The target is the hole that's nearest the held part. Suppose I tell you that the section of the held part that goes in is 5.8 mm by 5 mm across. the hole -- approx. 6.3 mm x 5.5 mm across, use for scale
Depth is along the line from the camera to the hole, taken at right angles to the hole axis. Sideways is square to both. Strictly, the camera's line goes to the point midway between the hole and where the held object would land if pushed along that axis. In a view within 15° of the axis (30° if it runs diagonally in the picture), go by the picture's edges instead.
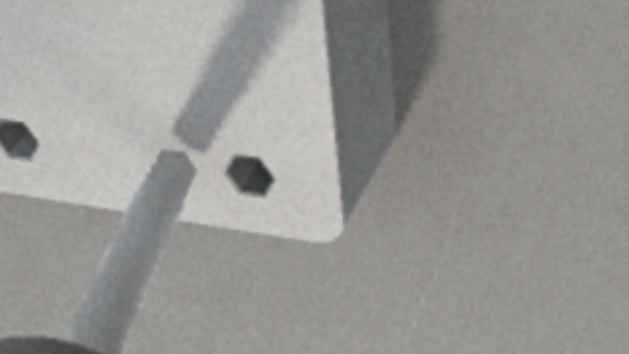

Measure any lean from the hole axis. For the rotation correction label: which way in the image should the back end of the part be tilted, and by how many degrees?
Left, 5°
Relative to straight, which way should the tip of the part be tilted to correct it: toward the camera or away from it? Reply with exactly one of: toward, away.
toward
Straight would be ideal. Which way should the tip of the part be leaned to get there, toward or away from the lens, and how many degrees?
Toward the lens, 21°
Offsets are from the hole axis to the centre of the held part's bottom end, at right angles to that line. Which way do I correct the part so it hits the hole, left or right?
right
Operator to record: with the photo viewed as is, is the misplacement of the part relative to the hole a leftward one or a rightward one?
Leftward
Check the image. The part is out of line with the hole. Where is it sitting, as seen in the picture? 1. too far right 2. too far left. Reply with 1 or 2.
2
